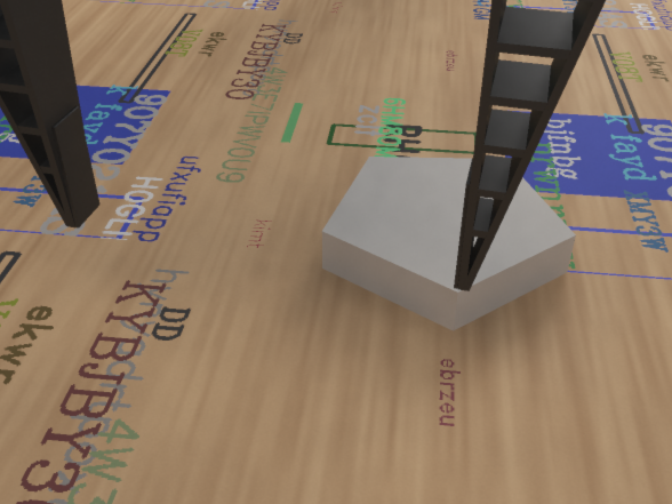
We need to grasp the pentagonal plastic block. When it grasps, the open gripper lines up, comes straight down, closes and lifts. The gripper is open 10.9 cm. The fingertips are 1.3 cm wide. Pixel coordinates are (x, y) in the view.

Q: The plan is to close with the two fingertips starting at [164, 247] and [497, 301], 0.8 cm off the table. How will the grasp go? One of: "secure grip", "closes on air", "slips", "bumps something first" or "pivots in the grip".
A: bumps something first
